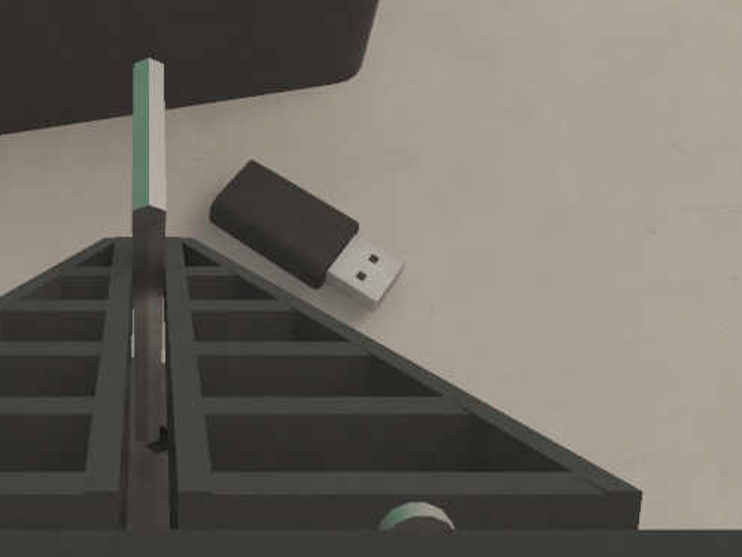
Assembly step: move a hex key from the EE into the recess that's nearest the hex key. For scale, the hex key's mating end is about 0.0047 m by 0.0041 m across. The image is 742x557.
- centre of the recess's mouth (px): (158, 439)
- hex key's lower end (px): (147, 432)
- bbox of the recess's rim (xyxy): [144, 425, 172, 453]
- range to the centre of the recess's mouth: 17.3 cm
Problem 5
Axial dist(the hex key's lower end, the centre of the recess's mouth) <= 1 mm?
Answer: no
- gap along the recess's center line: 6.0 mm
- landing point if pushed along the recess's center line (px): (146, 446)
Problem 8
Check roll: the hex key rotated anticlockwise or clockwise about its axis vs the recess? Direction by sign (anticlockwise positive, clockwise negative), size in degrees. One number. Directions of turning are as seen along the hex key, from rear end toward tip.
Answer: 11
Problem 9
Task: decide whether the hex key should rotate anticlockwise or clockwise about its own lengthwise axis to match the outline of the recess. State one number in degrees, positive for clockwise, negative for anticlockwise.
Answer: 11
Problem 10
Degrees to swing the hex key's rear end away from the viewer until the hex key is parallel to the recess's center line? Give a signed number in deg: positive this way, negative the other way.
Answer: -1
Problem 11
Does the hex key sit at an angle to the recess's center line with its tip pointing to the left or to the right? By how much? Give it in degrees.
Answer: right, 1°
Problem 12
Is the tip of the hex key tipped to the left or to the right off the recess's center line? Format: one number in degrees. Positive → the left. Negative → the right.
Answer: -1
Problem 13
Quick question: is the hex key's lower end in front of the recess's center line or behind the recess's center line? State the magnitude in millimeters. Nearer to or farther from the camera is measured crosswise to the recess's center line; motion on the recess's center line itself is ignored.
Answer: in front, 1.4 mm
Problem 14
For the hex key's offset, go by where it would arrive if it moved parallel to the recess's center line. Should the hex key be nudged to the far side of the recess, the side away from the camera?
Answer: Yes
